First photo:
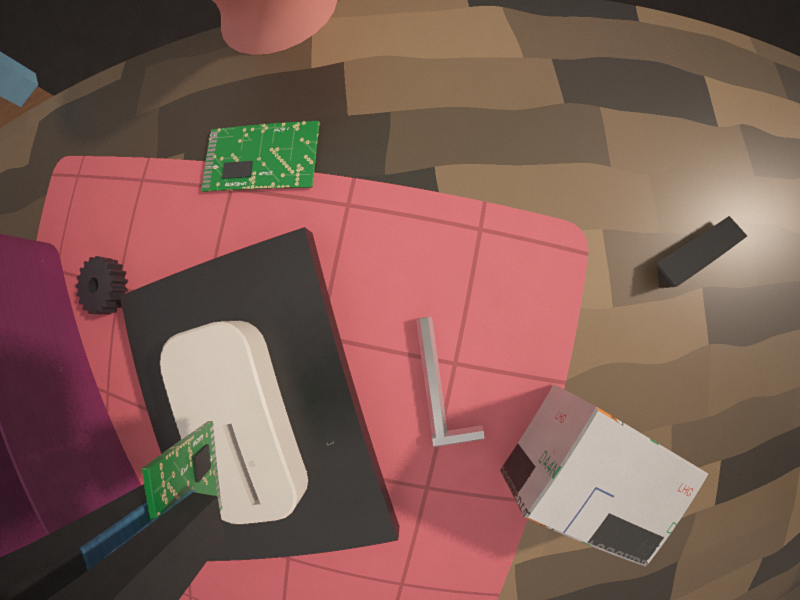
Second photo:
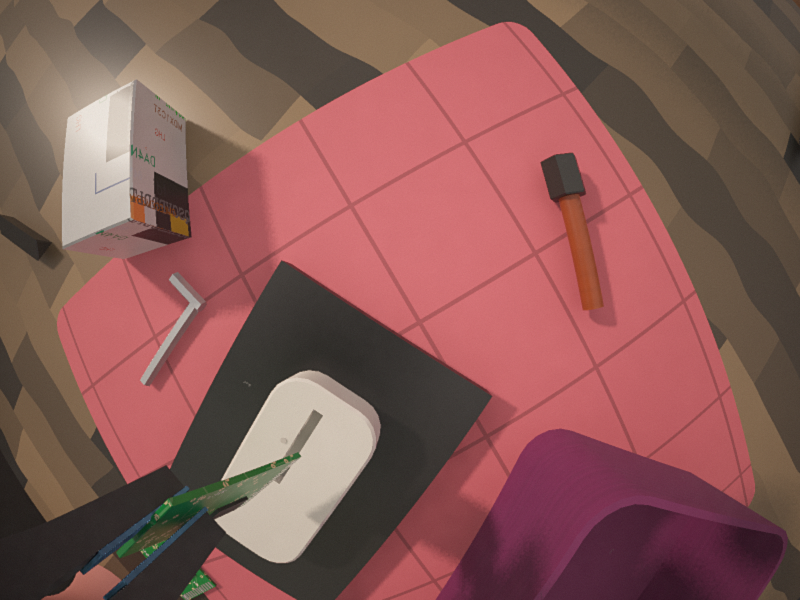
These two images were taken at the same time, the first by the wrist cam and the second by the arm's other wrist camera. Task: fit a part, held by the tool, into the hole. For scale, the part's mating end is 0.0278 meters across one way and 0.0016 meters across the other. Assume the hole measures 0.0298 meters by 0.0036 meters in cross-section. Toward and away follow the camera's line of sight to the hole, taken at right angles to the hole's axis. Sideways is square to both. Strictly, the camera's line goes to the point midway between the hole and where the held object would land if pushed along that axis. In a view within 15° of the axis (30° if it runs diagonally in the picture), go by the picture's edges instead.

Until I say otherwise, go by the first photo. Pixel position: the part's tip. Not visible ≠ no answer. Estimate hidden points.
(214, 465)
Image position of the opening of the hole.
(241, 465)
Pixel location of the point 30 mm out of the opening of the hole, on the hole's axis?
(198, 502)
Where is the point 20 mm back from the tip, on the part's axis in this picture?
(196, 488)
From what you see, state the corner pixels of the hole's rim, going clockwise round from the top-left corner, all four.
(222, 425), (231, 423), (260, 504), (251, 505)
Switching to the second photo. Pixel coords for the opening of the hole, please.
(295, 448)
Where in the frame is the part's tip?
(270, 480)
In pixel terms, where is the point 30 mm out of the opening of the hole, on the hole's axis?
(261, 487)
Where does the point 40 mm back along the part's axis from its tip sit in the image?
(169, 521)
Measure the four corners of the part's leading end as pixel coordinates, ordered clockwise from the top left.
(241, 500), (298, 451), (302, 456), (244, 504)
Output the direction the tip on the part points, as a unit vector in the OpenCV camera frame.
[0.26, 0.14, 0.95]
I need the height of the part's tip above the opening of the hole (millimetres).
16 mm
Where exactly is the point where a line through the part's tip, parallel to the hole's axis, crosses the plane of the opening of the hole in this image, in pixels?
(286, 461)
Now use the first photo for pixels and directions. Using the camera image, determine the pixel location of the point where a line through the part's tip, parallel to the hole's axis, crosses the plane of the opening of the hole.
(236, 449)
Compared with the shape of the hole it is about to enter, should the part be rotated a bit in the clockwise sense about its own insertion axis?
No
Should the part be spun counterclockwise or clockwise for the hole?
Counterclockwise
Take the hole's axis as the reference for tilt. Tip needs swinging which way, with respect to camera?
Toward the camera.
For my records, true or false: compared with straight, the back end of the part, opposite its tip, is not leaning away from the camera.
True
